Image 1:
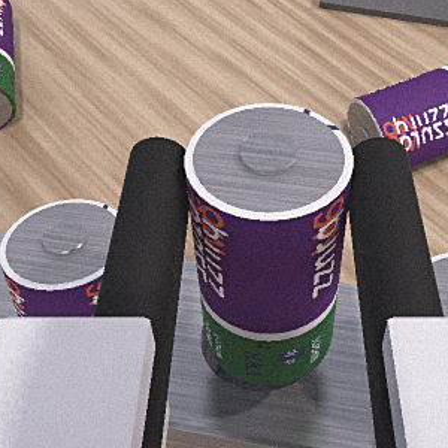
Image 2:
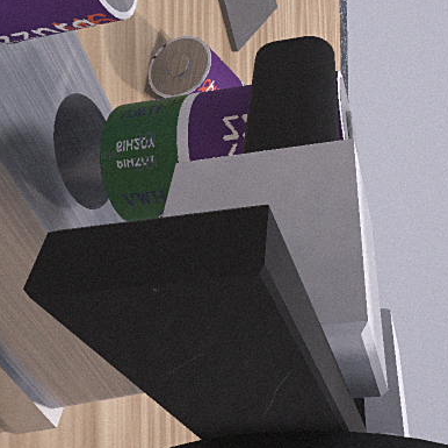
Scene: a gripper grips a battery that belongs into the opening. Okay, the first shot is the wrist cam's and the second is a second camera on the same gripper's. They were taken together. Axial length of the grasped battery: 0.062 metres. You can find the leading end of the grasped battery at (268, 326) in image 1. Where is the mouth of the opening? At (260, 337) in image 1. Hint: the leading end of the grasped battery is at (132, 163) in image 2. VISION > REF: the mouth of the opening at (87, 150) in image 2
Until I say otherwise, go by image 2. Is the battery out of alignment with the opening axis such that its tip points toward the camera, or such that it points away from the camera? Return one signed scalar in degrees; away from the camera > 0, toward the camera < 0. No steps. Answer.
5

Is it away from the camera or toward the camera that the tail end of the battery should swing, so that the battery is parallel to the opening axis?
Away

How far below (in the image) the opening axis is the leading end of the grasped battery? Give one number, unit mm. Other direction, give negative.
5.9

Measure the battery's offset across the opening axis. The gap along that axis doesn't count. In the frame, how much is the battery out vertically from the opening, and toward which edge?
5.9 mm, toward the bottom edge

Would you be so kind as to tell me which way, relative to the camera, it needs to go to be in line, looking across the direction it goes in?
Away from the camera

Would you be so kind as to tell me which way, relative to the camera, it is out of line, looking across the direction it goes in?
Toward the camera

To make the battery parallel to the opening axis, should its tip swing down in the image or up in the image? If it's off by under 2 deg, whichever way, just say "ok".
Down

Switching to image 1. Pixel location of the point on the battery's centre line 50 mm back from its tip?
(268, 193)

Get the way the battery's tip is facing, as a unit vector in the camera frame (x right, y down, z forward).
[0.00, 0.73, 0.68]

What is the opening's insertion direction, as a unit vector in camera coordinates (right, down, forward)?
[-0.02, 0.79, 0.61]

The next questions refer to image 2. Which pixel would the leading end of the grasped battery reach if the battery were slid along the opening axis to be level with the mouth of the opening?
(85, 172)

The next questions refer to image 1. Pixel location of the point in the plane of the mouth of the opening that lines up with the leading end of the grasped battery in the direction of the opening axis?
(267, 357)

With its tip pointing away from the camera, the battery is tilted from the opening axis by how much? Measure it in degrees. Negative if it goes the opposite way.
5

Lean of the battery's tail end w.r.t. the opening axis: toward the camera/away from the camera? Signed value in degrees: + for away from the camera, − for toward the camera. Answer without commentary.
-5
